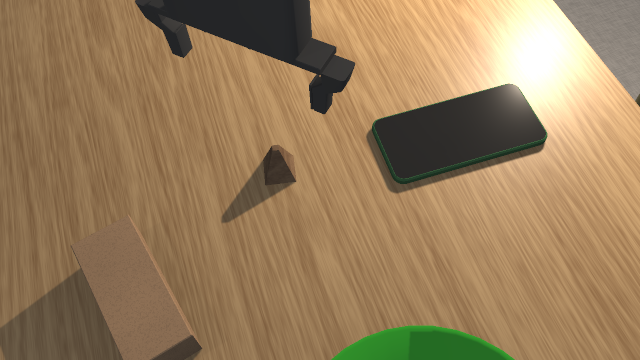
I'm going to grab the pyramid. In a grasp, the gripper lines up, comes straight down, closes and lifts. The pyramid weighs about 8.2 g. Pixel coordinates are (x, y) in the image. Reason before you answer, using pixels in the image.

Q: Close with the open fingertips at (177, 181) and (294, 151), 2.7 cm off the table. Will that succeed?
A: Way in: clear.
The fingers overlap it by 1.2 cm from their tips.
Width at the pads: 1.2 cm
Once gripped, the pads press on it about 15° from head-on.
Weight: about 8.2 g
Center of mass: (278, 163), 0.1 cm horizontally from the middle of where it's gripped
The pads can hold that.
Answer: Yes
